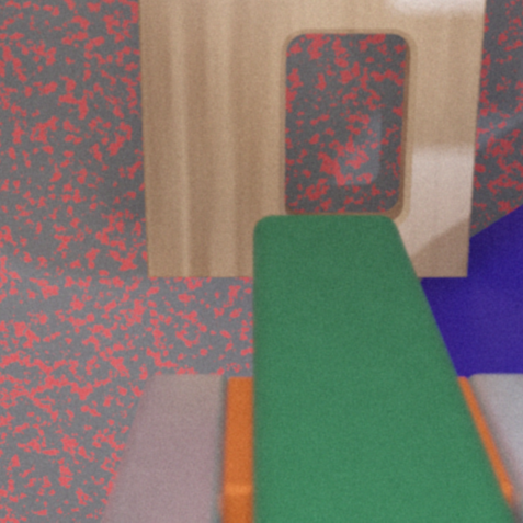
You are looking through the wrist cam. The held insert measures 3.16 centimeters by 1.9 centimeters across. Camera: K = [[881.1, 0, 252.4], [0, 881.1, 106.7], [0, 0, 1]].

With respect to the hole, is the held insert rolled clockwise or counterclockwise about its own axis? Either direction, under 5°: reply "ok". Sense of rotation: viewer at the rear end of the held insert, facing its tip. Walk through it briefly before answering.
Across its tip, its midline runs from (252, 324) to (394, 324)
Matched to the hole, that would run from (252, 324) to (394, 324)
So it's rolled about 0°
So: ok

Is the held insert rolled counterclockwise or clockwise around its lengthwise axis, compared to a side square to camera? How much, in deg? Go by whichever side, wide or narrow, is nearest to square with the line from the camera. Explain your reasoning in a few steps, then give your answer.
Across its tip, its midline runs from (252, 324) to (394, 324)
Square to the camera, that would run from (253, 334) to (393, 314)
So it's rolled about 9° clockwise
So: clockwise, 9°

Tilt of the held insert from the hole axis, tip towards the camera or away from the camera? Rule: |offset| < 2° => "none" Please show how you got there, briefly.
Tip at (323, 324)
30 mm back along its center line: (346, 471)
If it were straight, that would be at (346, 471)
The difference has a component of 0.0 px away from the camera
At about 8.44 px/mm, that's 0.0 / 8.44 = 0.0 mm
Its rear end leans asin(0.0 / 30) = 0° that way
So: none

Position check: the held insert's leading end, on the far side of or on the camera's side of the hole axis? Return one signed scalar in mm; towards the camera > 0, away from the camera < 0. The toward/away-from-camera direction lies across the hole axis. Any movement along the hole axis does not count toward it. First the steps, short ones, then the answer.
Tip at (323, 324), hole at (346, 132)
Gap along the axis ≈ 32.3 mm
Pushed straight in, it lands at (308, 229)
Its miss has a component of 85.5 px away from the camera
Scale that way ≈ 5.62 px/mm
Offset = 85.5 / 5.62 = 15.2 mm
So: -15.2
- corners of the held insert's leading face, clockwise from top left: (252, 214), (399, 214), (389, 426), (252, 426)
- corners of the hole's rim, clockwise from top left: (286, 34), (412, 34), (403, 225), (284, 225)
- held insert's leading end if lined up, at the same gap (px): (372, 204)
